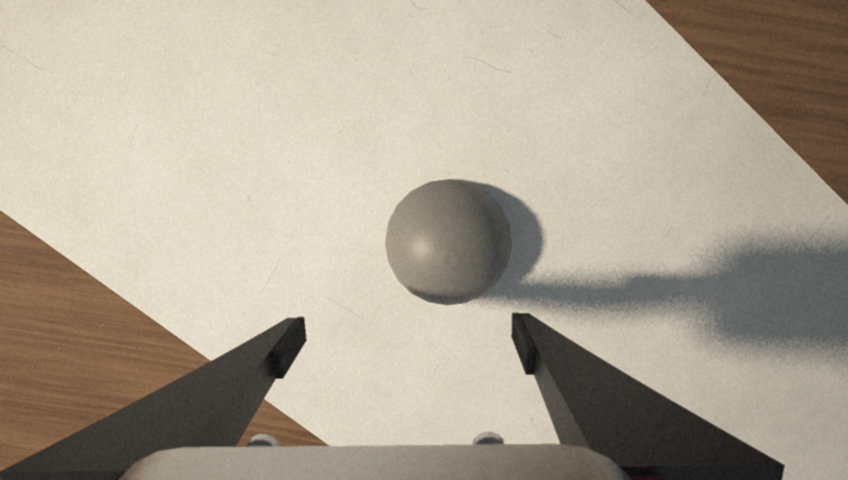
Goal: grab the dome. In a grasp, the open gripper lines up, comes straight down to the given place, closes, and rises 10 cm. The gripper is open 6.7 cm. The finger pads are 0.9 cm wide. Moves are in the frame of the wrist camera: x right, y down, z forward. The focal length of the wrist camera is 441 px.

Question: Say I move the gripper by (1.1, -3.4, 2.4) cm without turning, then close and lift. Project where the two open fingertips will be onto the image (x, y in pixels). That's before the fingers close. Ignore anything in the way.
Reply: (352, 227) and (527, 223)

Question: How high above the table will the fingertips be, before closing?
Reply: 1.4 cm

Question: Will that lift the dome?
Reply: No.
